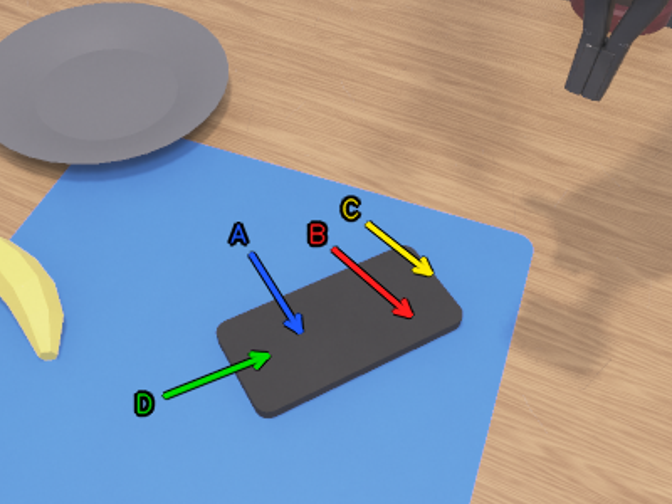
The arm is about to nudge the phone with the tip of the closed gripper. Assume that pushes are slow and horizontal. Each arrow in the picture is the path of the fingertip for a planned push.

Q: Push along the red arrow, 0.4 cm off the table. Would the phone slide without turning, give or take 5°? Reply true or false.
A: false
